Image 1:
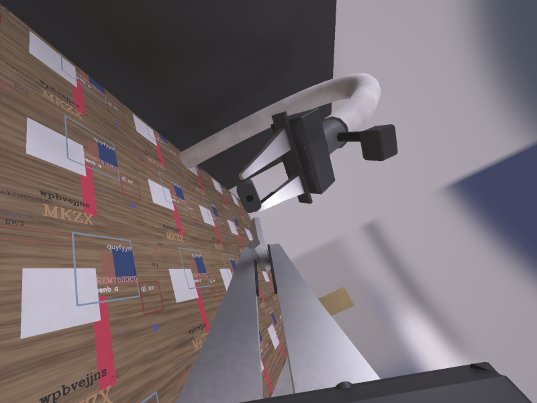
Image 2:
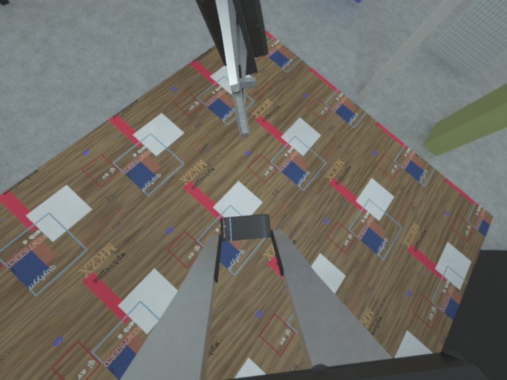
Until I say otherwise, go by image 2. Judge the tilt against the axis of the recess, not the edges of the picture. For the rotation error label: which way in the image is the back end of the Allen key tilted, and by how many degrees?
Left, 5.3°
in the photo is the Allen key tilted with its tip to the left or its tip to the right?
right
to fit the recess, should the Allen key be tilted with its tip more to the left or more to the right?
left
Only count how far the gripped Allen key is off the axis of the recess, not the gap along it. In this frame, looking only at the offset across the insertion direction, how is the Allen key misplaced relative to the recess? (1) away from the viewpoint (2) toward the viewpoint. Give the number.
2
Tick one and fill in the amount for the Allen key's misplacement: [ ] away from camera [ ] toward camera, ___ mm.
Toward camera, 2.5 mm
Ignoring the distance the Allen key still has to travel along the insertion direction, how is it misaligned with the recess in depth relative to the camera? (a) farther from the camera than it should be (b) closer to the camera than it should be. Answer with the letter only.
b
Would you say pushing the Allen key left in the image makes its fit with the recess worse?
No
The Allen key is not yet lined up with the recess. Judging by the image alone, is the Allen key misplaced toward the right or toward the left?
Toward the right
